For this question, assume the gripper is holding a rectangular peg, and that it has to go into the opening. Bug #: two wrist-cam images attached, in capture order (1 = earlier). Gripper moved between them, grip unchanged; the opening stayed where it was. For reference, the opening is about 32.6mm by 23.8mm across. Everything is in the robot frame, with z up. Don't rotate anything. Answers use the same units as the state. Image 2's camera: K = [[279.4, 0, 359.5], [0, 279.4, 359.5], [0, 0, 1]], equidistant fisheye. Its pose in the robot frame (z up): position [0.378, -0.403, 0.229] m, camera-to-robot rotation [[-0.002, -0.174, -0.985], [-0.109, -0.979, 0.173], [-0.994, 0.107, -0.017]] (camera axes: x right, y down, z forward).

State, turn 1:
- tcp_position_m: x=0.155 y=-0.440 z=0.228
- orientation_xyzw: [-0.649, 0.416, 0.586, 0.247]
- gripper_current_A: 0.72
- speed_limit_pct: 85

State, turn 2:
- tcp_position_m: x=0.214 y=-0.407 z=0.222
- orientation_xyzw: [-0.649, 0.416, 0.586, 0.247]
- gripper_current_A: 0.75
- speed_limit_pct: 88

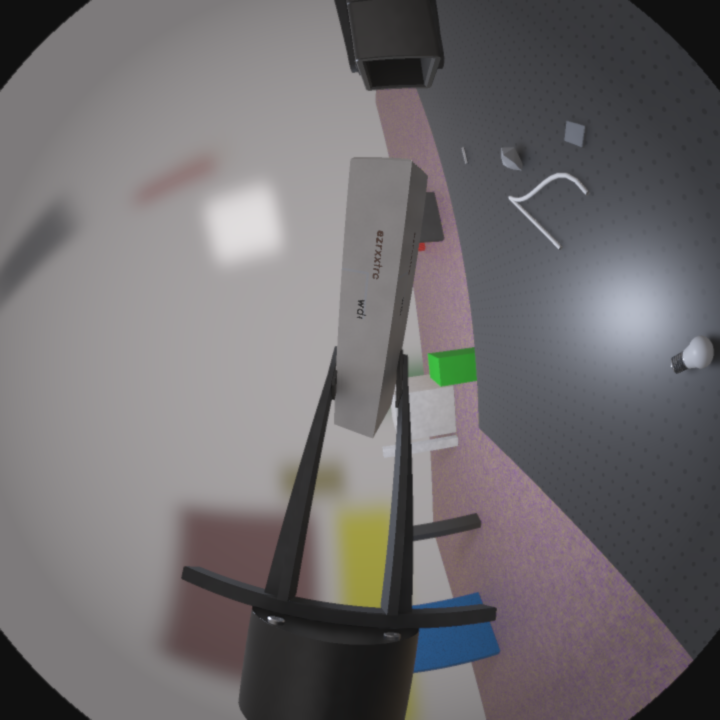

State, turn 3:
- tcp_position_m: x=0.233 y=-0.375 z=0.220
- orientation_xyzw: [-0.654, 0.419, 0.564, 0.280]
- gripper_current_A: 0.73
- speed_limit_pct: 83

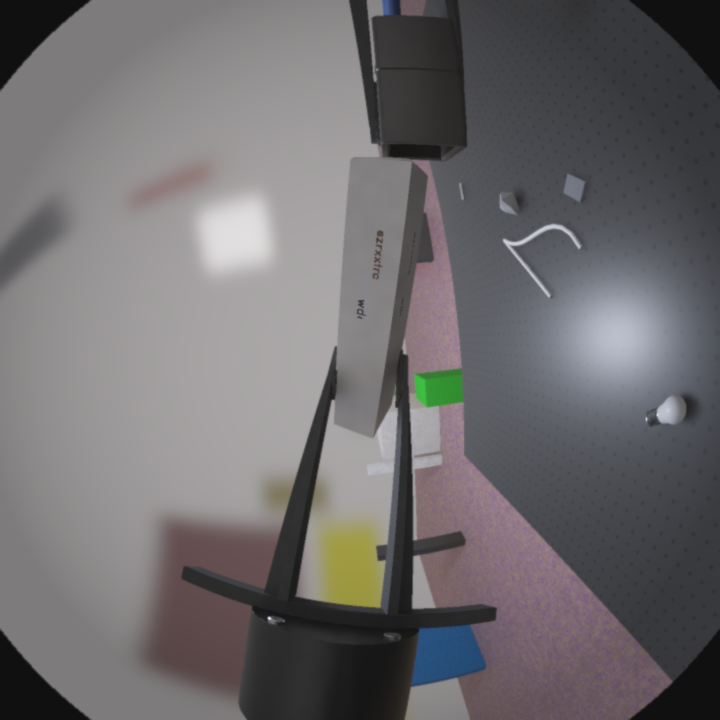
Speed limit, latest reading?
83%
